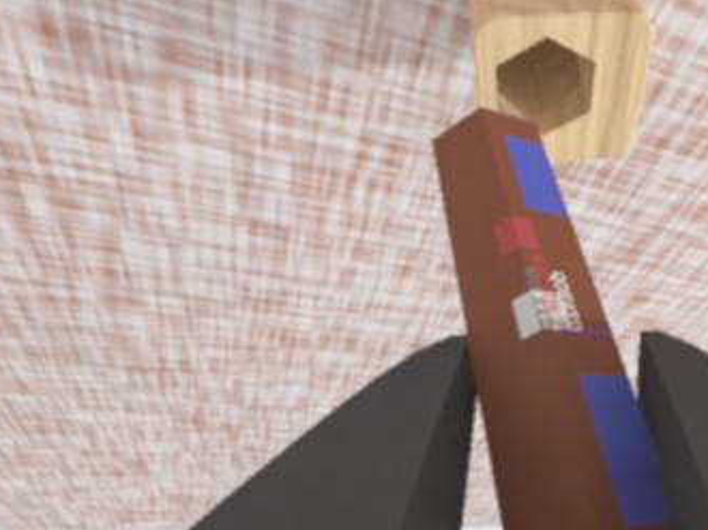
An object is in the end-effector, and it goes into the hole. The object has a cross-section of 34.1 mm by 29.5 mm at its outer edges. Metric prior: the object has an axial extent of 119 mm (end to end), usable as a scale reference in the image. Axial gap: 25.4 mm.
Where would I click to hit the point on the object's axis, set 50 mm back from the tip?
(522, 286)

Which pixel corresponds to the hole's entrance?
(545, 90)

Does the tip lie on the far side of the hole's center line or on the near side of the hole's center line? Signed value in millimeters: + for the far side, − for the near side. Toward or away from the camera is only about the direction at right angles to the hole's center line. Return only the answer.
1.0

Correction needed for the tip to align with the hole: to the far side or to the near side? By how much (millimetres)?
near side, 1.0 mm

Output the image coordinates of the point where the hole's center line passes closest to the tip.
(555, 140)

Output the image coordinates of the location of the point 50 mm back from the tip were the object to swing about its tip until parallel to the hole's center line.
(497, 289)

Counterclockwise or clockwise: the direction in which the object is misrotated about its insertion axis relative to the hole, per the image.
counterclockwise

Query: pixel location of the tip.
(486, 152)

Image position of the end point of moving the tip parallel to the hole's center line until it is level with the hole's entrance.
(482, 100)

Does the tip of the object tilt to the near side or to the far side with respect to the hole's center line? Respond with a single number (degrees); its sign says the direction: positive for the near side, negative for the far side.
1

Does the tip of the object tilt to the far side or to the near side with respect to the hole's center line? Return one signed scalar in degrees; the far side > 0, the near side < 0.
-1
